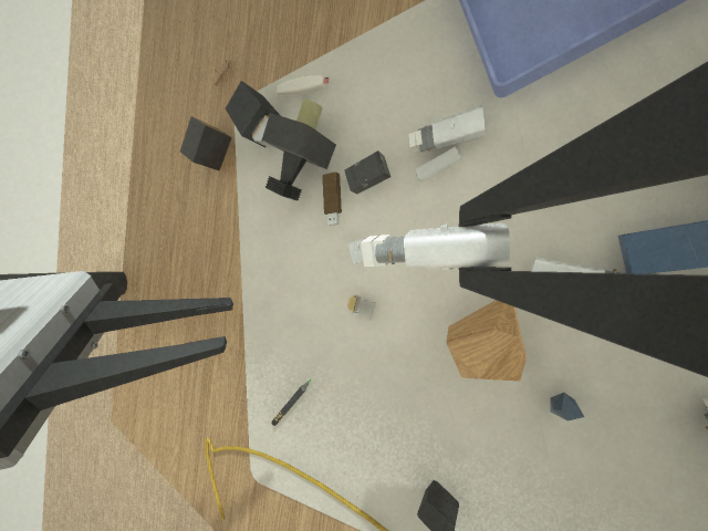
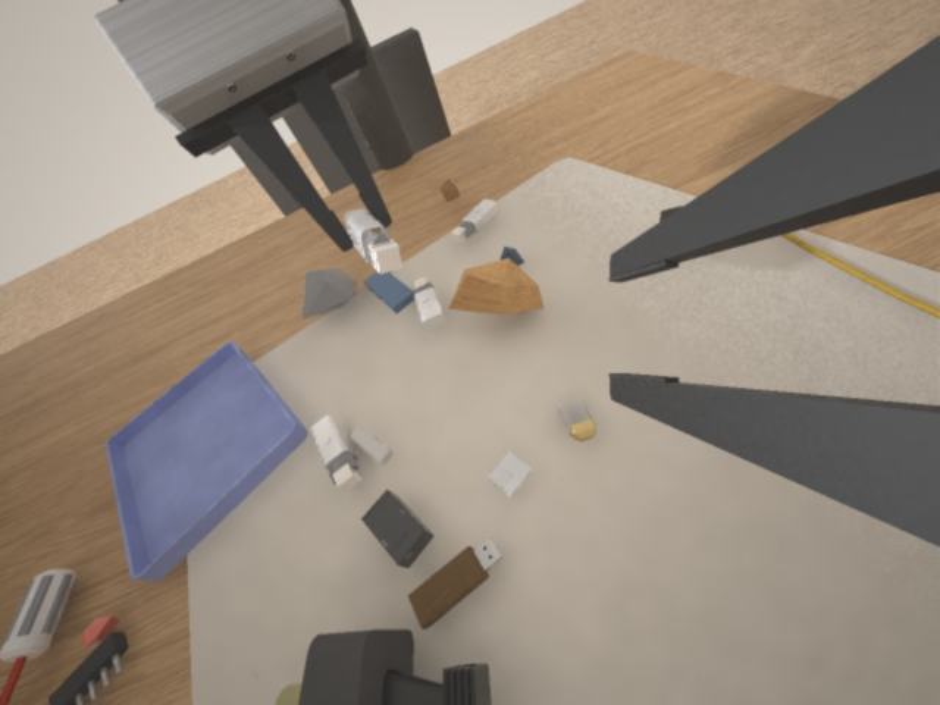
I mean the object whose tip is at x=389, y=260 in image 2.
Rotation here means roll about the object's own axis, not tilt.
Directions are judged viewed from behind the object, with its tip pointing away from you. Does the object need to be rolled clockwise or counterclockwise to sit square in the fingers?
Clockwise

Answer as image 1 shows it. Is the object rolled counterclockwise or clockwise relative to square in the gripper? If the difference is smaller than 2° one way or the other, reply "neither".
Counterclockwise

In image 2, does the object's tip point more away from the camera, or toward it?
Toward

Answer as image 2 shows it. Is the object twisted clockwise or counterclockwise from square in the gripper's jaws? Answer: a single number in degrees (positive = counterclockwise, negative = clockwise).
-18
